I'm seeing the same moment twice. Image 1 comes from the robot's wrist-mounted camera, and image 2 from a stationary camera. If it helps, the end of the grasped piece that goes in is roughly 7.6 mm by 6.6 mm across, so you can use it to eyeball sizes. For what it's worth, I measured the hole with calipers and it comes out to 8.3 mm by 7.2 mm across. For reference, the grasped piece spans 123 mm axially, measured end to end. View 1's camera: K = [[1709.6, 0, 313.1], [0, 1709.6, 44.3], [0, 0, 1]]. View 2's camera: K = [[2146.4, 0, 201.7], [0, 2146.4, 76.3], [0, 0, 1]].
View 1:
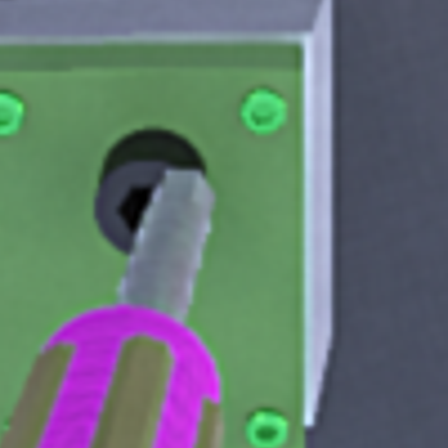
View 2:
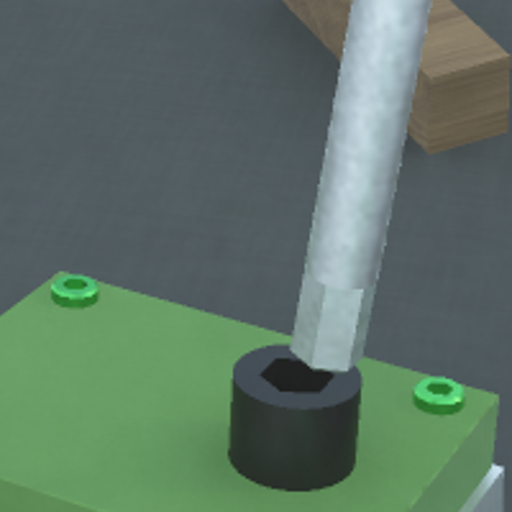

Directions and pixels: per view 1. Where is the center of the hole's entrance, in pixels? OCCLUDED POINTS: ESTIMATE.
(149, 210)
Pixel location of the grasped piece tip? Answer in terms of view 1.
(184, 194)
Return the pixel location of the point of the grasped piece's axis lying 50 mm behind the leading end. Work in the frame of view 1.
(128, 384)
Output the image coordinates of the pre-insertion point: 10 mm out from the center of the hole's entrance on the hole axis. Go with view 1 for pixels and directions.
(143, 247)
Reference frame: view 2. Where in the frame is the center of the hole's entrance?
(297, 375)
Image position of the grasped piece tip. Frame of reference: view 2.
(325, 357)
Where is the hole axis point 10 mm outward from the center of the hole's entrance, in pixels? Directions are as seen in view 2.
(302, 293)
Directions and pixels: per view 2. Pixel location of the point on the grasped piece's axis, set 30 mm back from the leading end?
(374, 93)
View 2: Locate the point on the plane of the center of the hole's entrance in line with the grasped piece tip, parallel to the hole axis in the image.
(321, 408)
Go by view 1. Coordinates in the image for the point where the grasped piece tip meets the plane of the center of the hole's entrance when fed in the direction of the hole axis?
(186, 173)
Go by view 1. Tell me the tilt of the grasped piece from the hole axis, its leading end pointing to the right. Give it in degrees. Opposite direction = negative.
4
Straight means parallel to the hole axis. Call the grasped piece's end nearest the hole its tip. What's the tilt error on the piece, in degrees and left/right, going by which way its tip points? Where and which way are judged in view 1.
4° right
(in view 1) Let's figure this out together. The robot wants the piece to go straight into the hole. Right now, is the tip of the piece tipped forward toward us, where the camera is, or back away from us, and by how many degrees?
Back away from us, 4 degrees.
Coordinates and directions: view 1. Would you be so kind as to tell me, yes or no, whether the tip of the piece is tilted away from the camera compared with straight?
Yes
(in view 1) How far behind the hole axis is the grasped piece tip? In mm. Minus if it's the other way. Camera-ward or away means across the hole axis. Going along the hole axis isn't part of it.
-5.9
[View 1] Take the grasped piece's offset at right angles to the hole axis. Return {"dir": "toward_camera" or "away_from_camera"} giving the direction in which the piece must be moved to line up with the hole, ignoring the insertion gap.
{"dir": "away_from_camera"}
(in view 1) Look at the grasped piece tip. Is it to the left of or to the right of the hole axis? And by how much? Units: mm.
Right, 4.1 mm
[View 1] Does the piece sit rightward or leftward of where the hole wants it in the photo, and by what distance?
Rightward, 4.1 mm
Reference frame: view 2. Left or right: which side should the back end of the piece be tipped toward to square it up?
Left
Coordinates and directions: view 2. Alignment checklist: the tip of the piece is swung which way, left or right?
left
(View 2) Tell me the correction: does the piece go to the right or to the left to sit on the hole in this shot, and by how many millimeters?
To the left, 2.9 millimeters
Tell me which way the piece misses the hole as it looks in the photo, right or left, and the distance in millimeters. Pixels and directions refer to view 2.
Right, 2.9 millimeters
